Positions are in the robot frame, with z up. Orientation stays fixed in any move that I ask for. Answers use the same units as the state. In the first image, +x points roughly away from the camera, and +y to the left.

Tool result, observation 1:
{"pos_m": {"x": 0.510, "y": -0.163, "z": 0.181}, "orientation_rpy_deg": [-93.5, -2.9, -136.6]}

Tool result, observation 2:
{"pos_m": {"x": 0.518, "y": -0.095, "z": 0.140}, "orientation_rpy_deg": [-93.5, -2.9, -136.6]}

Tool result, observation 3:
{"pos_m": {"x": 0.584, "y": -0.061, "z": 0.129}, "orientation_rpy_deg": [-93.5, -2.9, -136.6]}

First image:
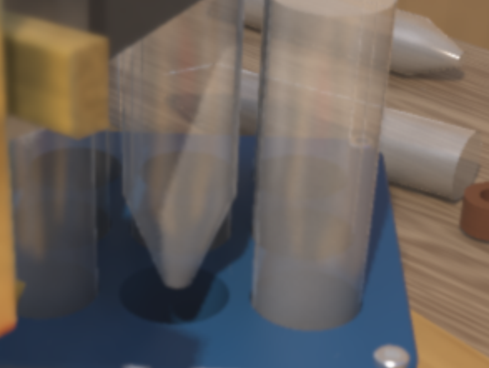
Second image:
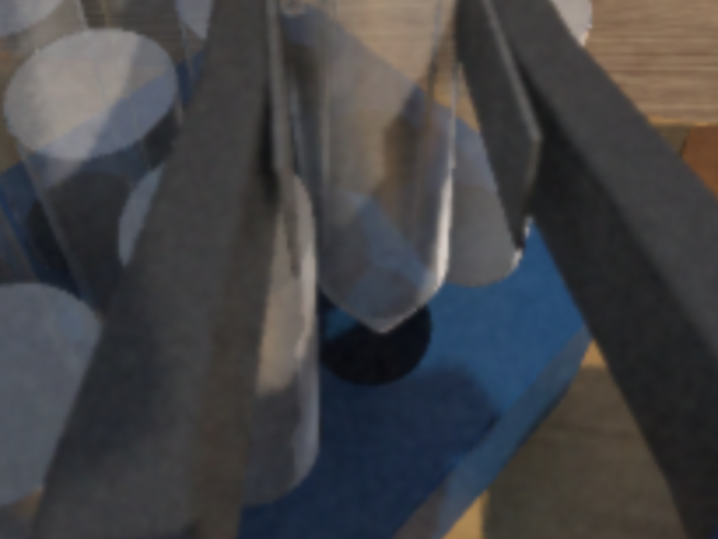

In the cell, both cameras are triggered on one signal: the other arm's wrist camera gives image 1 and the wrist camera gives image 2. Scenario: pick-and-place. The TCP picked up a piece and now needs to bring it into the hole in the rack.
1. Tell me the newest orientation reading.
[-93.5, -2.9, -136.6]
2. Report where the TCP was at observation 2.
{"x": 0.518, "y": -0.095, "z": 0.140}
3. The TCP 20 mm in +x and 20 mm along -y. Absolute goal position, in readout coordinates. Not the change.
{"x": 0.604, "y": -0.081, "z": 0.129}
